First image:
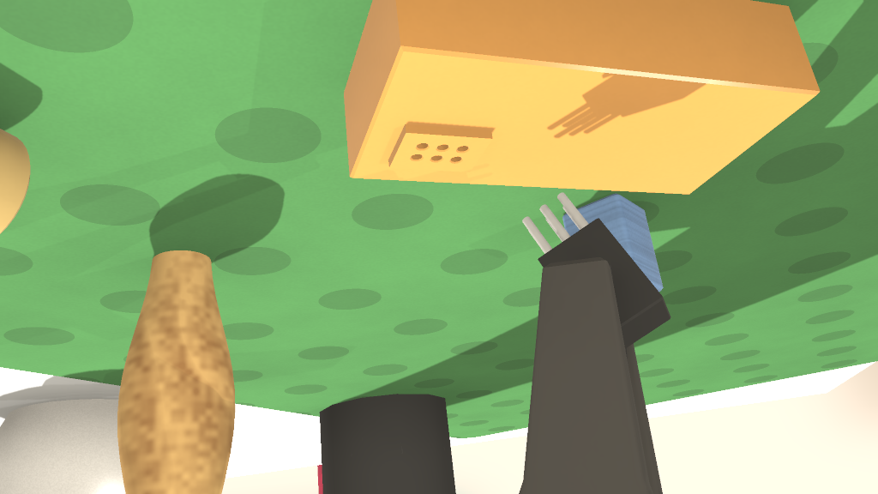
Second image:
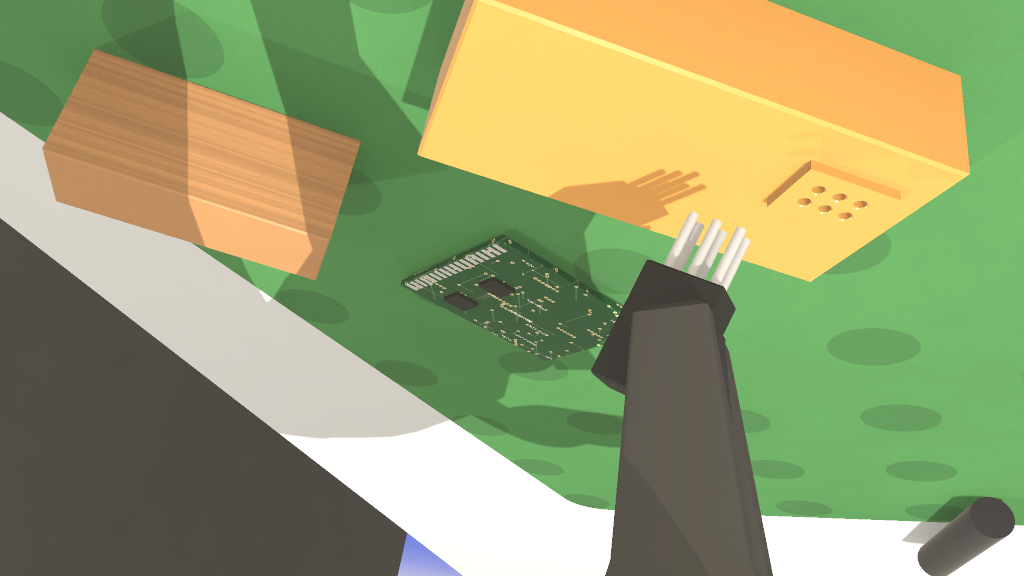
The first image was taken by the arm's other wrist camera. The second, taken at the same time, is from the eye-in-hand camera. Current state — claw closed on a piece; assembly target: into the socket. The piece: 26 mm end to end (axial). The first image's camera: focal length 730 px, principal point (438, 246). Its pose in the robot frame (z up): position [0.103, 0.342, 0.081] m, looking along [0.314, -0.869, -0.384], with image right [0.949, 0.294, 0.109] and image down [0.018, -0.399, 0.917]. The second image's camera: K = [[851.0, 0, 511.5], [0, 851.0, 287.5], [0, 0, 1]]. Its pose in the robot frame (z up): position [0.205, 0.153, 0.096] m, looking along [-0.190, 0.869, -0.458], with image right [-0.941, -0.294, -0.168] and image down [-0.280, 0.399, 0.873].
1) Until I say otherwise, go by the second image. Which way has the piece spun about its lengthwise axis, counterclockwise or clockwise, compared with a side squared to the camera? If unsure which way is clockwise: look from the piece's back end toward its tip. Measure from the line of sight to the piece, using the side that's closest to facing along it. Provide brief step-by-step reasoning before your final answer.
Across its tip, its midline runs from (694, 218) to (747, 235)
Square to the camera, that would run from (693, 214) to (747, 238)
So it's rolled about 21° counterclockwise
Answer: Counterclockwise
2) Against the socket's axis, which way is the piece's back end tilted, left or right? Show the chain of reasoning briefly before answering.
Tip at (720, 226)
10 mm back along its center line: (688, 290)
If it were straight, that would be at (715, 290)
The difference has a component of 28.7 px left
At about 7.63 px/mm, that's 28.7 / 7.63 = 3.8 mm
Its back end leans asin(3.8 / 10) = 22° that way, so its tip points right
Answer: Left
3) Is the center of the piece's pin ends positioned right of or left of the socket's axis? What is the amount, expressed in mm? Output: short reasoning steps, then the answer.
Tip at (720, 226), socket at (832, 204)
Gap along the axis ≈ 10.2 mm
Pushed straight in, it lands at (724, 166)
Its miss has a component of 108.9 px left
Scale that way ≈ 7.23 px/mm
Offset = 108.9 / 7.23 = 15.1 mm
Answer: Left, 15.1 mm
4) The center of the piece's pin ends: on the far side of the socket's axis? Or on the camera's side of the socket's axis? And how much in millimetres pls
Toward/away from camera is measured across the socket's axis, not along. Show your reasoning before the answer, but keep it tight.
The second image: tip at (720, 226), socket at (832, 204)
The first image: tip at (546, 212), socket at (439, 153)
Let g be the gap along the axis, d the offset away from the second image's camera, and s the offset to the right in the second image
s ≈ -15.1 mm
In the second image it looks 2.5 mm out along the axis: 0.82 g + 0.56 d + 0.04 s = 2.5
In the first image it looks 12.1 mm out along the axis: 0.87 g - 0.49 d + 0.09 s = 12.1
Solving: g = 10.2 mm, d = -9.4 mm
Answer: Camera's side, 9.4 mm
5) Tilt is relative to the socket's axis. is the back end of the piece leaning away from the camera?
yes
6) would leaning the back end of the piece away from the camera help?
no
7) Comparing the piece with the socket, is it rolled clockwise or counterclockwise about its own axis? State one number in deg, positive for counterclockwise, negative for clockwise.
39
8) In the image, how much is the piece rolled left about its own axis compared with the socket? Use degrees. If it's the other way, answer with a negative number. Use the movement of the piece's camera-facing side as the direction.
39
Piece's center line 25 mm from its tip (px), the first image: (630, 324)
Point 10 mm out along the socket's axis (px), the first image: (446, 207)
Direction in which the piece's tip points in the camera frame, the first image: [-0.41, -0.69, 0.59]
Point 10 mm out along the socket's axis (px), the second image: (832, 262)
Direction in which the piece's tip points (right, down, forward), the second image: [0.46, -0.87, 0.14]
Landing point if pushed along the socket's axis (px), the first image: (536, 159)
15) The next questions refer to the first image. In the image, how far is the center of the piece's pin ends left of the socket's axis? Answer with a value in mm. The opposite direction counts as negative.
-16.1
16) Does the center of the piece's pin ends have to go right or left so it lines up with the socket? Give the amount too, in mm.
Left, 16.1 mm
